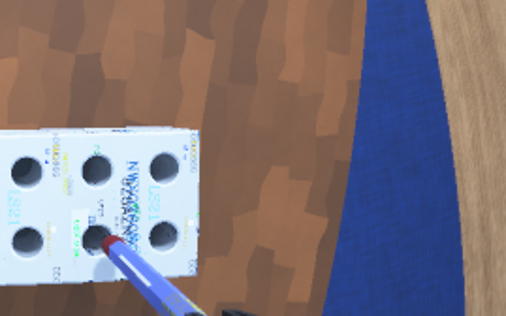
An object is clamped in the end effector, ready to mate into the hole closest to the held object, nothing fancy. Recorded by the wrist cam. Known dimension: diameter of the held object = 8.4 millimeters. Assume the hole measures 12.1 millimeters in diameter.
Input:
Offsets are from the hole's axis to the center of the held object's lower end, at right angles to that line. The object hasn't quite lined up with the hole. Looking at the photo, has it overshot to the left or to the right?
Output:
It has overshot to the right.
